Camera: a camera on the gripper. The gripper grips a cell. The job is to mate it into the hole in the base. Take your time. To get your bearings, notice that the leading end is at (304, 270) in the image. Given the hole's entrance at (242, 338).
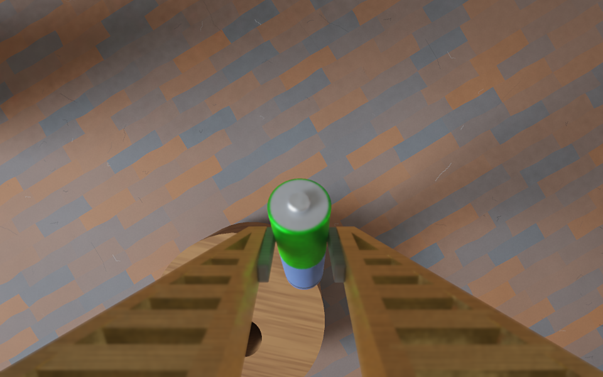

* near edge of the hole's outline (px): (247, 319)
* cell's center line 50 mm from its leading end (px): (299, 203)
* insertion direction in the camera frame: [0.01, -0.02, 1.00]
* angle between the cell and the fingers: 52 deg
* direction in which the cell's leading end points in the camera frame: [0.03, 0.54, 0.84]
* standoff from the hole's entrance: 3.9 mm
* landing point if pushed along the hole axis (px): (304, 267)
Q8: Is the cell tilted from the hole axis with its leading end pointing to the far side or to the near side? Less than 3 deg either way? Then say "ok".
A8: far side
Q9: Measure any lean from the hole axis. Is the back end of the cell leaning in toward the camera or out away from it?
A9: toward
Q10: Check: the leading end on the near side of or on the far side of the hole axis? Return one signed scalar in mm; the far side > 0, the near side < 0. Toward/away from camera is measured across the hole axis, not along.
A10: -33.3
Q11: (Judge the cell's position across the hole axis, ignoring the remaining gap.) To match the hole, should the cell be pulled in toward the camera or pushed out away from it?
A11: Pushed out
